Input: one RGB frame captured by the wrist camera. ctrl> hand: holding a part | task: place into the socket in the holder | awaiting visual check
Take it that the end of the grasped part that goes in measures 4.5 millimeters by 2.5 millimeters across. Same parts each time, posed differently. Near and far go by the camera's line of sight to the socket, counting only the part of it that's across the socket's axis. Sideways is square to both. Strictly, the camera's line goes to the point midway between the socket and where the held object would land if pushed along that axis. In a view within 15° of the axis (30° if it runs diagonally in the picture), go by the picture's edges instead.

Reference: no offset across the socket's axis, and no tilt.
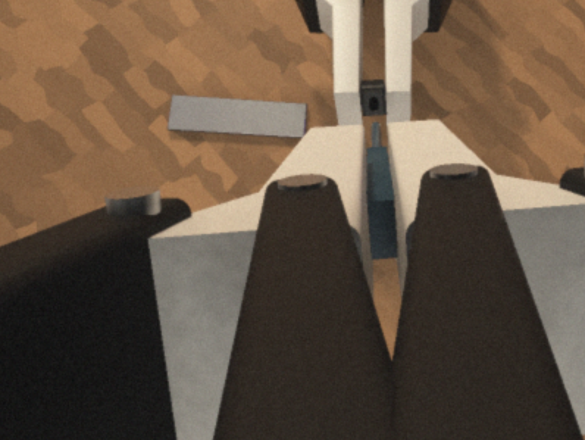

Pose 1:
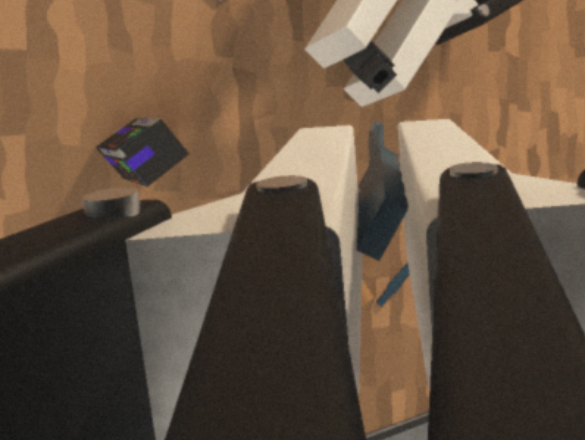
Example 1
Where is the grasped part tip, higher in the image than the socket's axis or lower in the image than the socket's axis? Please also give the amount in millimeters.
Lower, 6.9 mm

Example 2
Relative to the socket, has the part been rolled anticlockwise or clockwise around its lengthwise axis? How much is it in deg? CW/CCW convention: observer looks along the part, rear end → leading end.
Anticlockwise, 16.5°

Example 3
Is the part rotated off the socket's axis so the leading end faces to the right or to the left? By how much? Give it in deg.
Right, 11.0°

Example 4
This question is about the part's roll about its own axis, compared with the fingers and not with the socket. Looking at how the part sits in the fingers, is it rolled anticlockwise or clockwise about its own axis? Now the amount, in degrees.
Clockwise, 31.9°

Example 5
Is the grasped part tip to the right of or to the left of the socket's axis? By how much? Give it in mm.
Left, 7.5 mm

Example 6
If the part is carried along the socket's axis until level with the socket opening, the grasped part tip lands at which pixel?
[357, 101]

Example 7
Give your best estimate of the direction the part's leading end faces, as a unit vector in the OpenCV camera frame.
[-0.11, -0.19, 0.97]

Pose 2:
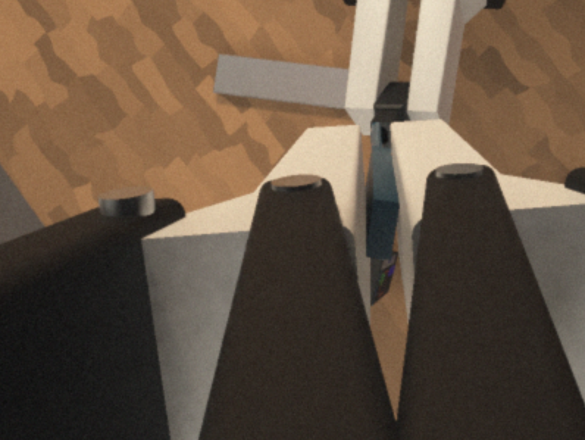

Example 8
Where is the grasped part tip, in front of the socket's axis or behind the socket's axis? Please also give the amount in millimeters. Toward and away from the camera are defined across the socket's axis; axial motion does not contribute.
In front, 3.9 mm

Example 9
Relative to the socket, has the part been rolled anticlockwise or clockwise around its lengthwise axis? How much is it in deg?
Clockwise, 12.6°

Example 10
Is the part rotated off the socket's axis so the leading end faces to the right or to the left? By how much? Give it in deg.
Left, 5.6°

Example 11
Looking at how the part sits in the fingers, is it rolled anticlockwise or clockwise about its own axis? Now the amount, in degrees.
Clockwise, 12.6°

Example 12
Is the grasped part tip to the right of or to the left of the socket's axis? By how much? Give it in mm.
Left, 2.4 mm

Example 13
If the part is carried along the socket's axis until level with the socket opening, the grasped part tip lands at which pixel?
[381, 120]

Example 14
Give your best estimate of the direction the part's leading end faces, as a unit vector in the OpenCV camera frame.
[-0.11, -0.19, 0.97]

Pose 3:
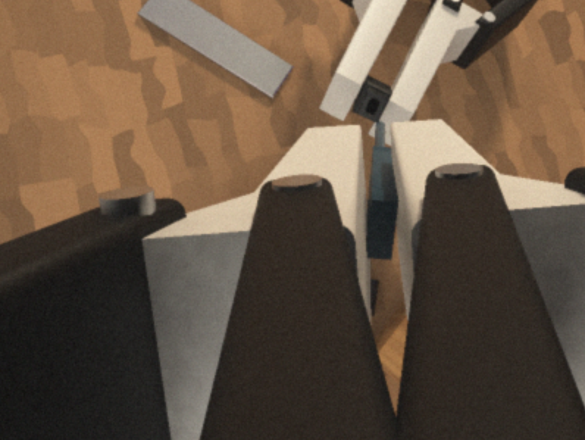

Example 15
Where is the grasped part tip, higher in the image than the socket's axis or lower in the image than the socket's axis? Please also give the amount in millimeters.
Lower, 3.0 mm

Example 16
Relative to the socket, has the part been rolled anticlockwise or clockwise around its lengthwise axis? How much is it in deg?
Anticlockwise, 19.1°

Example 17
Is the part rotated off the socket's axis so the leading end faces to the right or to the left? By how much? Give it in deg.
Right, 0.8°

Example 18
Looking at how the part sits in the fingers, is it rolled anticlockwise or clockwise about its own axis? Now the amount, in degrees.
Clockwise, 10.2°

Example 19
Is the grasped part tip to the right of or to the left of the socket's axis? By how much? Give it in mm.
Right, 1.7 mm

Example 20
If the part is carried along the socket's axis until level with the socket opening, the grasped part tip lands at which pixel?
[378, 116]

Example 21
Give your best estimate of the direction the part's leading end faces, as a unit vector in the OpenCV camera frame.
[-0.10, -0.19, 0.98]

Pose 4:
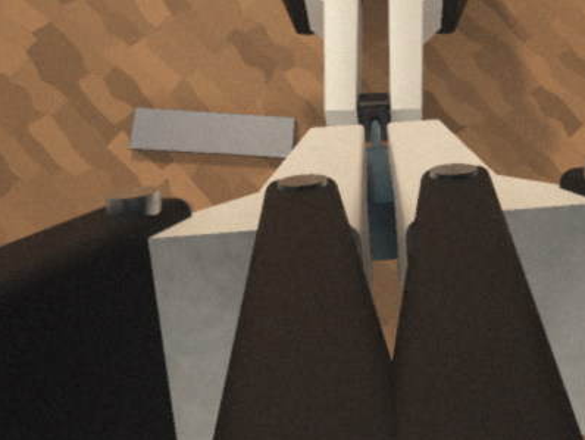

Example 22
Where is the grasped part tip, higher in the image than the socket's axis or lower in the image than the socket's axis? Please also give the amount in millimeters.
Higher, 0.2 mm

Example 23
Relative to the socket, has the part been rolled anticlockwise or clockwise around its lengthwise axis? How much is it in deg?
0.0°

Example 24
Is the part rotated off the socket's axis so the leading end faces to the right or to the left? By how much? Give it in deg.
0.0°

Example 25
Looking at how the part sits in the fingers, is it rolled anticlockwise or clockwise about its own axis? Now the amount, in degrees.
0.0°

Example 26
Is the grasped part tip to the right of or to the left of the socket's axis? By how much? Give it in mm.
0.0 mm

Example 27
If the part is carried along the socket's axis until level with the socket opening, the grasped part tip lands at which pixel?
[375, 126]

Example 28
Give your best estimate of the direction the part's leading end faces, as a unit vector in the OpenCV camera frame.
[-0.11, -0.20, 0.97]

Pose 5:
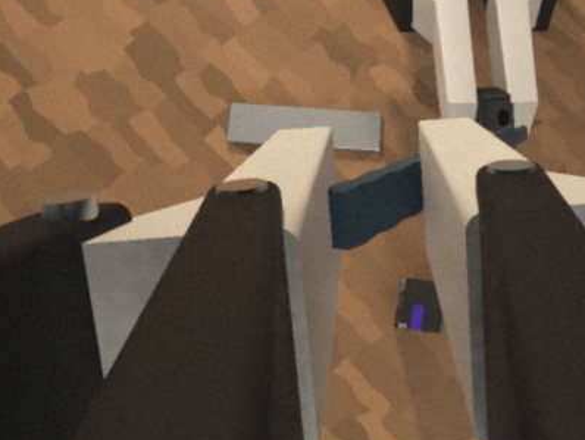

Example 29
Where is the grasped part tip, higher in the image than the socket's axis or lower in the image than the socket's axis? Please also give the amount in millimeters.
Lower, 1.0 mm

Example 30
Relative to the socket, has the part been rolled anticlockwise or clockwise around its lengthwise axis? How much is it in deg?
0.0°

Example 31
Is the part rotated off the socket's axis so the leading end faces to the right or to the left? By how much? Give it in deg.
Right, 31.1°

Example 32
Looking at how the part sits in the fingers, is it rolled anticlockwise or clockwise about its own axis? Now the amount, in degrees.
Clockwise, 0.6°

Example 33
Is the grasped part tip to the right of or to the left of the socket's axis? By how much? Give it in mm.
Right, 1.0 mm

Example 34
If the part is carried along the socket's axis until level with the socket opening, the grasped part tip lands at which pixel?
[507, 121]

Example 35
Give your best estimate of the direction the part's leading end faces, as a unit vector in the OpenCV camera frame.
[0.42, -0.17, 0.89]

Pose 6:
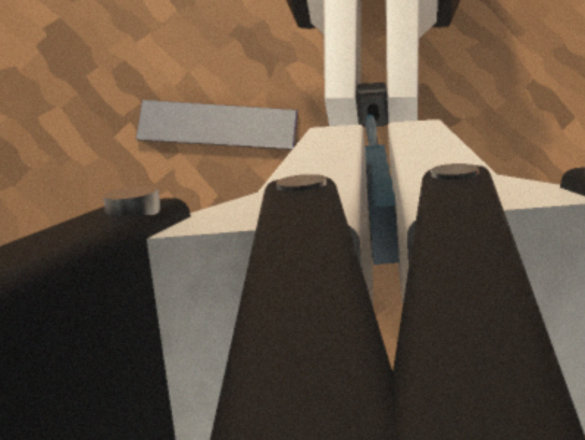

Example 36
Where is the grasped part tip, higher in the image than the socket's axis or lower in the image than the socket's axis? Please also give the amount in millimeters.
Lower, 0.9 mm

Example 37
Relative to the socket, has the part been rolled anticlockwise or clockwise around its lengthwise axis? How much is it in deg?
0.0°

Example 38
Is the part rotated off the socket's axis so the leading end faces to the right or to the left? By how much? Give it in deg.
Left, 1.1°

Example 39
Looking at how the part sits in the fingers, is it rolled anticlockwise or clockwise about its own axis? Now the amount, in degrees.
0.0°

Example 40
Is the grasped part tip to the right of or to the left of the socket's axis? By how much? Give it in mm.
Left, 0.9 mm

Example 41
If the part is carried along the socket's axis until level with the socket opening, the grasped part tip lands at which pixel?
[370, 115]

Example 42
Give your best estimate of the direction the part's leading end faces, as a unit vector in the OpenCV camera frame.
[-0.13, -0.22, 0.97]

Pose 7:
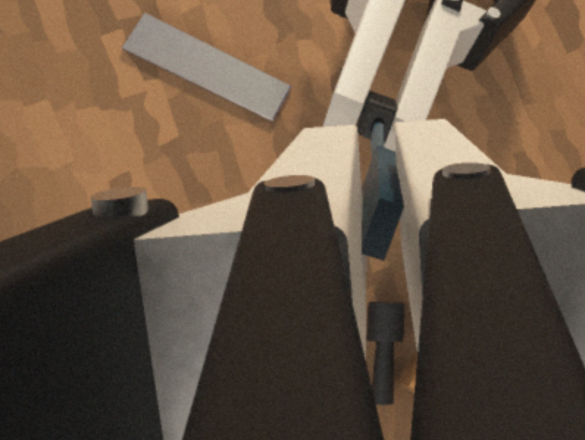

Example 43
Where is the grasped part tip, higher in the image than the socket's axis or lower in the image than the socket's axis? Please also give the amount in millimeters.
Higher, 0.1 mm

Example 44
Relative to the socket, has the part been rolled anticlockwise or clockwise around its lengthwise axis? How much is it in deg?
0.0°

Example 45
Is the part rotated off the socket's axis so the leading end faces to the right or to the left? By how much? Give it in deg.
Right, 0.2°

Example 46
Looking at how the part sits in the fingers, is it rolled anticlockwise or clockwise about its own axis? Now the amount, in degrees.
Clockwise, 23.2°

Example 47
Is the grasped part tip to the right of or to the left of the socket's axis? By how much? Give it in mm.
Left, 0.3 mm

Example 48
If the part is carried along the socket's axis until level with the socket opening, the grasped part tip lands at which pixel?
[376, 126]

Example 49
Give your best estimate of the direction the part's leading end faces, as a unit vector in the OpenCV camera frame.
[-0.11, -0.19, 0.98]
